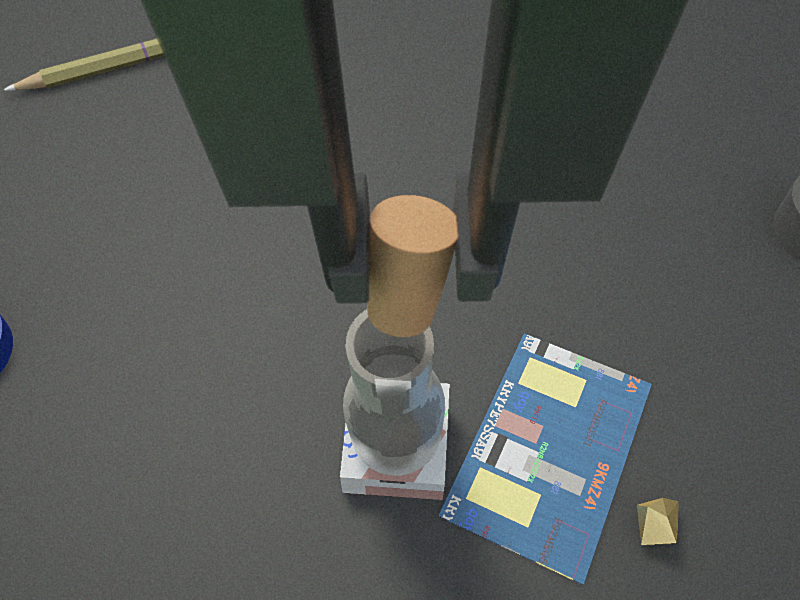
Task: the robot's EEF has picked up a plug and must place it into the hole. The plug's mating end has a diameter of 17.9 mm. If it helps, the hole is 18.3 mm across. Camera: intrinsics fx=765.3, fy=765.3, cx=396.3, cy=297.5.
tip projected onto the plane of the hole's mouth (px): [400, 335]
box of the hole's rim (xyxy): [353, 310, 425, 378]
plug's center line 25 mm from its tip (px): [414, 230]
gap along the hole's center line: 14.9 mm
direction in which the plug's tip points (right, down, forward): [-0.12, 0.71, 0.69]
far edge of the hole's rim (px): [388, 310]
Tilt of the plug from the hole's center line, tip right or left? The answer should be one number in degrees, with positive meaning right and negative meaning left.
-9
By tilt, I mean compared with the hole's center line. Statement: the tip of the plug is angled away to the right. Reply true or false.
false
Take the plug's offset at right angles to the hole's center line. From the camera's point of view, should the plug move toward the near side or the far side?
Toward the near side.
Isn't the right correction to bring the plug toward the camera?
Yes
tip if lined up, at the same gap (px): [388, 321]
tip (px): [399, 312]
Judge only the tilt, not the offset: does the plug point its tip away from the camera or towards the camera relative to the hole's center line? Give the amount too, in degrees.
towards, 22 degrees
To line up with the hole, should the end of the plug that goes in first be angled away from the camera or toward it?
away
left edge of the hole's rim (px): [353, 345]
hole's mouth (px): [389, 343]
